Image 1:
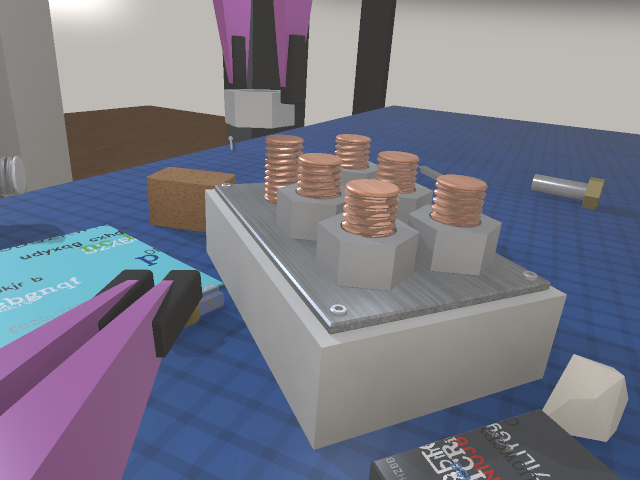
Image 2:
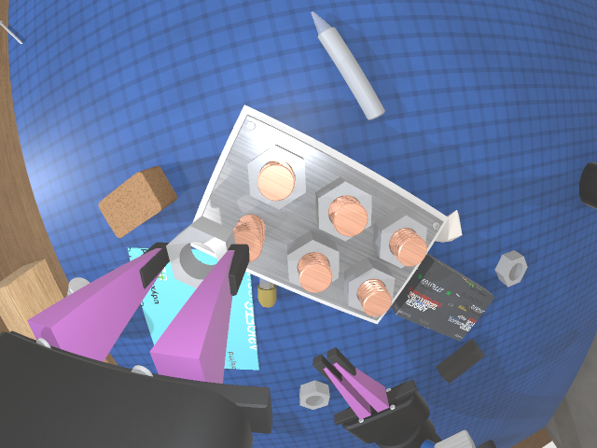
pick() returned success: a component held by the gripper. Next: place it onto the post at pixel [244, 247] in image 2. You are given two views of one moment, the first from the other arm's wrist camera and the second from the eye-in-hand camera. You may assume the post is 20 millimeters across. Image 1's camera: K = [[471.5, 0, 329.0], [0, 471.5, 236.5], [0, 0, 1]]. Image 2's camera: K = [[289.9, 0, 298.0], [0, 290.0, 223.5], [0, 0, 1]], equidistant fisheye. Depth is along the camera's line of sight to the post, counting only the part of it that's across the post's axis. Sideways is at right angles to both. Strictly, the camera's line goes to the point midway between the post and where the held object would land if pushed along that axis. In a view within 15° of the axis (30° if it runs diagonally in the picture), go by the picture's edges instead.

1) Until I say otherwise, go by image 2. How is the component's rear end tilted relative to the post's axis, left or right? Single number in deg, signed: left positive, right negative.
3
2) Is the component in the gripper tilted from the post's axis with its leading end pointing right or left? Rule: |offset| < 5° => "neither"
neither
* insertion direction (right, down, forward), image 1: [-0.07, 0.93, 0.37]
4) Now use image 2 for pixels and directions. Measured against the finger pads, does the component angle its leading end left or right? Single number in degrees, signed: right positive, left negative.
0
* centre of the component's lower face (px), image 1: (259, 124)
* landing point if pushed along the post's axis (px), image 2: (210, 245)
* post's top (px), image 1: (284, 137)
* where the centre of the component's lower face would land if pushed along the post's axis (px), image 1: (259, 131)
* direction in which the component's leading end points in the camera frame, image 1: [-0.03, 0.94, 0.34]
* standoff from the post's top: 3.9 mm
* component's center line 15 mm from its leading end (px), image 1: (259, 94)
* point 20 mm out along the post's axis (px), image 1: (286, 97)
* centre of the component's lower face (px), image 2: (208, 247)
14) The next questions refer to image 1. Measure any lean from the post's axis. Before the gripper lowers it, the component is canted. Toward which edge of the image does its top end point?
Left
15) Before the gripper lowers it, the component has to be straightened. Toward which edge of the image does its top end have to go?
Right
